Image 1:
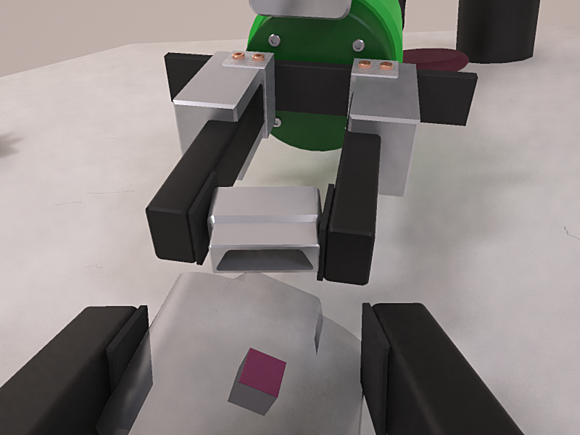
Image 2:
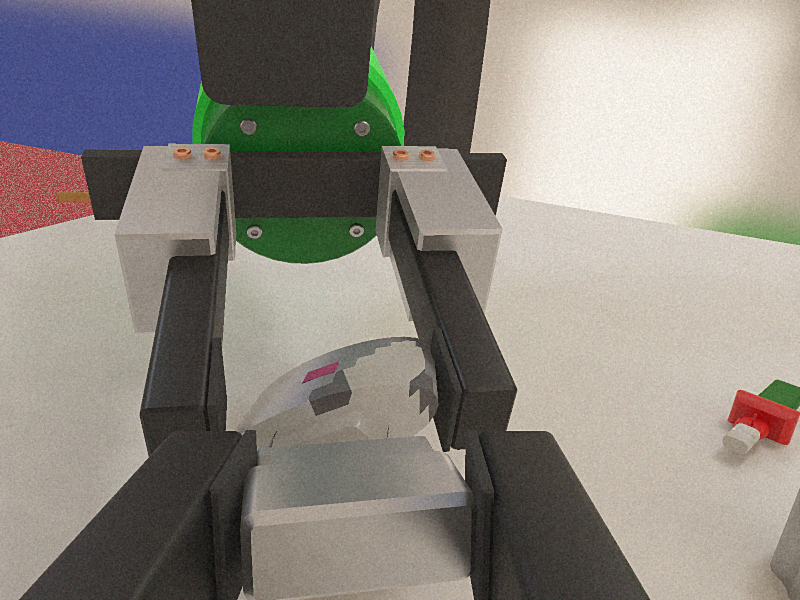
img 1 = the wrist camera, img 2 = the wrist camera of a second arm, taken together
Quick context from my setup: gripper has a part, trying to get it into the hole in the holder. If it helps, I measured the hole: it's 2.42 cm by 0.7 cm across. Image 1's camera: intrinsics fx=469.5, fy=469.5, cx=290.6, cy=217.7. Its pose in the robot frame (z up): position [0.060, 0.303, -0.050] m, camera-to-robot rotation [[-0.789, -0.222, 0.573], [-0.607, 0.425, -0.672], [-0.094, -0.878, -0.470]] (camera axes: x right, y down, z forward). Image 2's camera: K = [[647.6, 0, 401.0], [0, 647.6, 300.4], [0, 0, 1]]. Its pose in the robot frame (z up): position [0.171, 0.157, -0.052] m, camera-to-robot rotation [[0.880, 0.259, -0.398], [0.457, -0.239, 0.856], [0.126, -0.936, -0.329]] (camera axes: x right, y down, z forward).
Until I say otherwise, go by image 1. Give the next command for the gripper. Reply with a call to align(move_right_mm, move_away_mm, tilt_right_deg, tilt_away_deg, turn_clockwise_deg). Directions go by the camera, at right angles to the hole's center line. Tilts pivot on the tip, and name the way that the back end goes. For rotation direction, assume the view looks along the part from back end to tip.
align(-4.1, -1.5, 13, 0, -21)
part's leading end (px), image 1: (281, 291)
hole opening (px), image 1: (264, 260)
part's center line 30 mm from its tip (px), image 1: (245, 410)
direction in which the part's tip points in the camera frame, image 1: [0.20, -0.60, 0.77]
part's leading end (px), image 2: (315, 456)
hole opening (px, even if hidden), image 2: (344, 468)
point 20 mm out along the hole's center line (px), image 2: (332, 423)
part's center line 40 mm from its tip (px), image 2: (342, 383)
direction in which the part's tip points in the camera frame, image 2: [-0.03, 0.19, -0.98]
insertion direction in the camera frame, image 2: [0.19, 0.18, -0.96]
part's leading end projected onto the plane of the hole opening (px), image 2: (318, 480)
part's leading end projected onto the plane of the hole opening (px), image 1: (281, 264)
